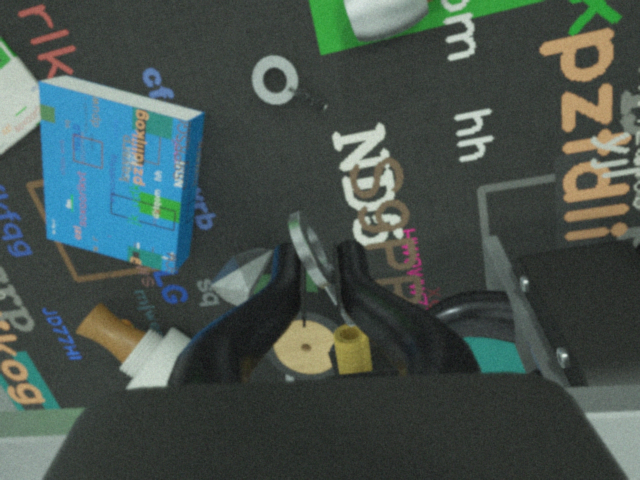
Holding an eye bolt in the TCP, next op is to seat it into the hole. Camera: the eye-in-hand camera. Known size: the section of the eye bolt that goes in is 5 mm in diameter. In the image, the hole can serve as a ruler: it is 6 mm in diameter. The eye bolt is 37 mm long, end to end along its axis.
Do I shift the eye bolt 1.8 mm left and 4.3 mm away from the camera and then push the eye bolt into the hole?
Not yet. Tilt the eye bolt's tail end 18° right, pivoting on its leading end. Then make that move, and slide it straight in.
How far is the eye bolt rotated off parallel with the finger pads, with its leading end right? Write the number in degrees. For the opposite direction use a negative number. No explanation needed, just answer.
25
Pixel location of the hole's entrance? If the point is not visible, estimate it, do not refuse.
x=350, y=333
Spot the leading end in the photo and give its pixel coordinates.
x=354, y=320
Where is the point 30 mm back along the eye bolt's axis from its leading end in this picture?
x=306, y=239
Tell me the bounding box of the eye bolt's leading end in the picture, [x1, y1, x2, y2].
[346, 314, 362, 326]
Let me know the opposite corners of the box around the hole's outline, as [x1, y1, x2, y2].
[340, 327, 359, 339]
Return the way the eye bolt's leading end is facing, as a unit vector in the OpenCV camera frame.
[0.45, 0.79, 0.41]
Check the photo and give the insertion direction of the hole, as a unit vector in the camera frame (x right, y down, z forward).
[0.15, 0.89, 0.44]
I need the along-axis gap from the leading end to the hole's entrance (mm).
7.6 mm
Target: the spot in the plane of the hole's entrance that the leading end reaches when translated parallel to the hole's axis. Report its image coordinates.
x=357, y=341
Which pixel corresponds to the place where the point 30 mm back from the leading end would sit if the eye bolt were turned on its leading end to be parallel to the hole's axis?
x=341, y=228
